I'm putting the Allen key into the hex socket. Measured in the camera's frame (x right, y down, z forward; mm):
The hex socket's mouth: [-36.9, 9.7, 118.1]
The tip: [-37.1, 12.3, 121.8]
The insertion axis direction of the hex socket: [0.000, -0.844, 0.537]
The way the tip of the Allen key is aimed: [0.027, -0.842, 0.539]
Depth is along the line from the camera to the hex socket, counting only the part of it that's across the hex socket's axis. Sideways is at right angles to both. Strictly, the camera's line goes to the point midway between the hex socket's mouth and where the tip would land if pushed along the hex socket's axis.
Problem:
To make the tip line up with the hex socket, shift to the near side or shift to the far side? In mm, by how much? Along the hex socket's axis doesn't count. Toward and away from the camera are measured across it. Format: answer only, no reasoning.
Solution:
Near side, 4 mm
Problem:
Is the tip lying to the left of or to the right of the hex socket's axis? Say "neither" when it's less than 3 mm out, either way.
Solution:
neither
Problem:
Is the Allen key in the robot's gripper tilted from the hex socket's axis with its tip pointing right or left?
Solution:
Right
